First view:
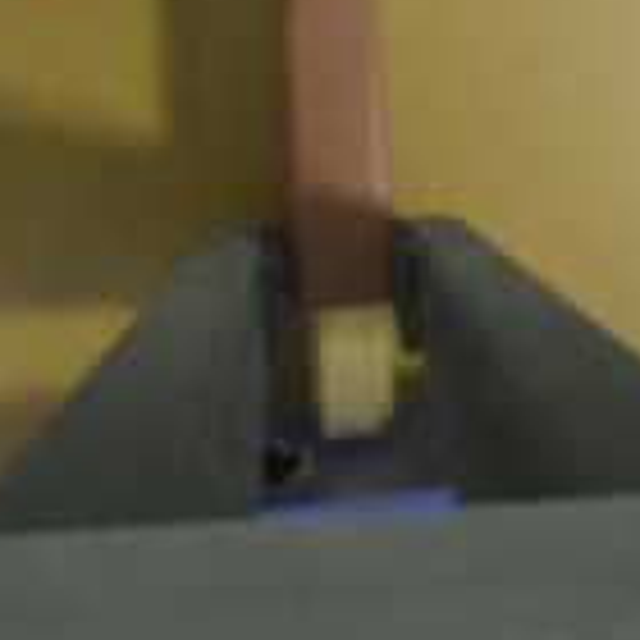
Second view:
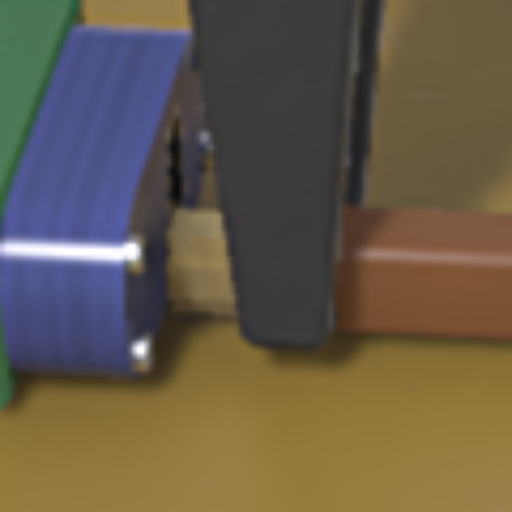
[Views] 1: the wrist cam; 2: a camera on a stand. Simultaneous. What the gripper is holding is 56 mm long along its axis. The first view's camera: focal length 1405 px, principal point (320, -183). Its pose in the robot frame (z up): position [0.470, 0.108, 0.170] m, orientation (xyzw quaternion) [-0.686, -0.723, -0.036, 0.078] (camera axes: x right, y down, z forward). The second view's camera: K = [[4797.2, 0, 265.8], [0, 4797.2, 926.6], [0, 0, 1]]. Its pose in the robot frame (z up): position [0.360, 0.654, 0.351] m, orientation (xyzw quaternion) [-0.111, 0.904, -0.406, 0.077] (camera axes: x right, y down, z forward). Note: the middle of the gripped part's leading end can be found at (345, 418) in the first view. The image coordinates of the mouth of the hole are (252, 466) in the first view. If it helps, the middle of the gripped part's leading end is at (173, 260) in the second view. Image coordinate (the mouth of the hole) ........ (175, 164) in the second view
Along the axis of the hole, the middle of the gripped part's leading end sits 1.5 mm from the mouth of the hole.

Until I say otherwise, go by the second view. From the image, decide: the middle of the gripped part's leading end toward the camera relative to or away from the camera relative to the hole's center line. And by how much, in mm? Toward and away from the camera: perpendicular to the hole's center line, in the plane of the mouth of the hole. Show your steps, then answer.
The second view: leading end at (173, 260), hole at (175, 164)
The first view: leading end at (345, 418), hole at (252, 466)
Let g be the gap along the axis, d the offset away from the second view's camera, and s the offset downward in the second view
s ≈ 12.6 mm
In the second view it looks 0.3 mm out along the axis: 0.98 g + 0.18 d = 0.3
In the first view it looks 11.5 mm across the axis (right is positive): -0.88 d + 0.47 s = 11.5
Solving: g = 1.5 mm, d = -6.3 mm
=> 6.3 mm toward
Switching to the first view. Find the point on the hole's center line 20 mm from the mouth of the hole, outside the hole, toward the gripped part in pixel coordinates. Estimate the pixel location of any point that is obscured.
(243, 290)
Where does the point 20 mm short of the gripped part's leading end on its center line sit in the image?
(336, 251)
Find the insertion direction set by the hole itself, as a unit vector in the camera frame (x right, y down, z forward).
[0.05, 1.00, -0.05]
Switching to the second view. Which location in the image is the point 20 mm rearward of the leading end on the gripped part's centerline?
(322, 267)
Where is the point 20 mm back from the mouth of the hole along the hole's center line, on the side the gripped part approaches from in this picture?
(323, 171)
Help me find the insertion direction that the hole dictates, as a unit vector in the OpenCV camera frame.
[-0.99, -0.07, 0.16]
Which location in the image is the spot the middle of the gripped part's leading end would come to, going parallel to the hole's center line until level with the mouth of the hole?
(163, 259)
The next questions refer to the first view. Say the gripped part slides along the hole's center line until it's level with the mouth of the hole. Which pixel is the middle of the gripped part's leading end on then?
(346, 431)
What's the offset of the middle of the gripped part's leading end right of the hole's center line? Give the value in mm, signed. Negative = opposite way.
11.2
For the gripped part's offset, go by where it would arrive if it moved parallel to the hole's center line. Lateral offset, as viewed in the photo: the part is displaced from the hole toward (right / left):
Right
